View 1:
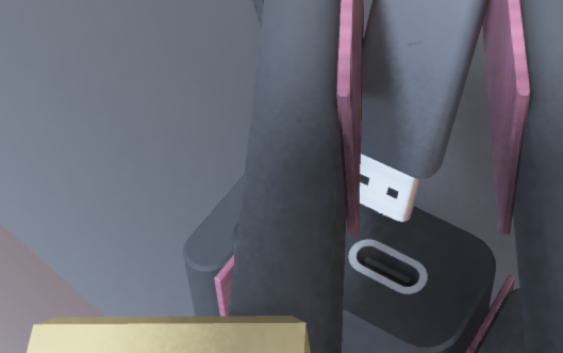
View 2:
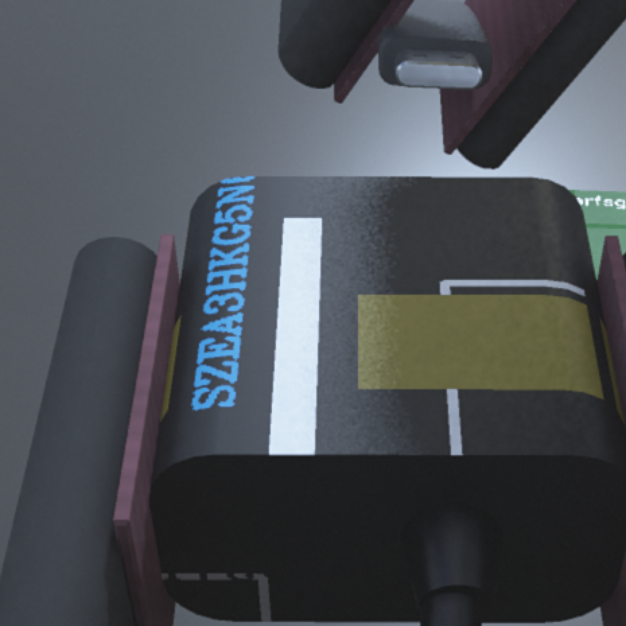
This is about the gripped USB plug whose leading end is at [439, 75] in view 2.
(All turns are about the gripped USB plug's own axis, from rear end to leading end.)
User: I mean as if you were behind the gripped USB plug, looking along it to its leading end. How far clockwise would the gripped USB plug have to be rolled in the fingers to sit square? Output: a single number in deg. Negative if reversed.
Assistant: -25

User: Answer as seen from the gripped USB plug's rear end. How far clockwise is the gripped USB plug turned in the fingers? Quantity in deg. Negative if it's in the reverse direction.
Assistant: +25
